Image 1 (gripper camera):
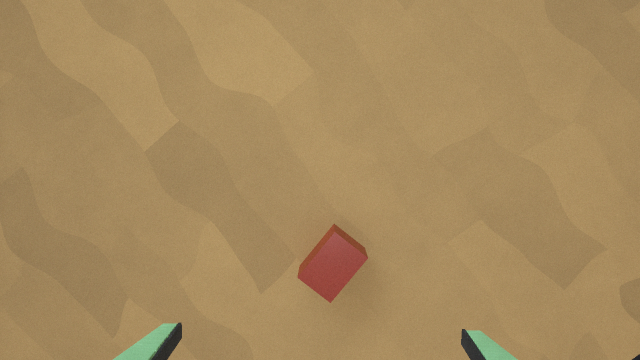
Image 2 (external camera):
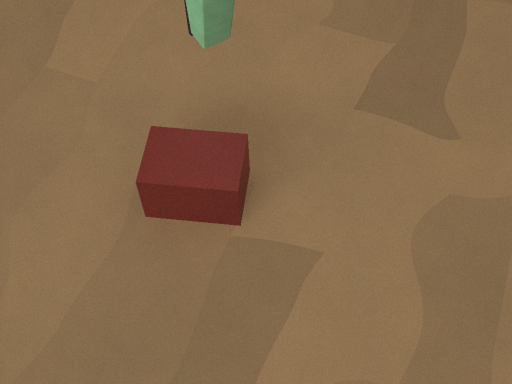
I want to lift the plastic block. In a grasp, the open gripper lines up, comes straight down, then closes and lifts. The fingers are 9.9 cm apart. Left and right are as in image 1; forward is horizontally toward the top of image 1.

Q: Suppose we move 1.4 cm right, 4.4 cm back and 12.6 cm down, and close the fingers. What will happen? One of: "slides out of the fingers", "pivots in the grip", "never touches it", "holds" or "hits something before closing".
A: never touches it

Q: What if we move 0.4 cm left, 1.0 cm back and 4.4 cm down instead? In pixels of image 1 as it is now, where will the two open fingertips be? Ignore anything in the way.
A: (204, 307) and (420, 311)

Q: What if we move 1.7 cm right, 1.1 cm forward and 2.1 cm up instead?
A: (215, 328) and (541, 335)
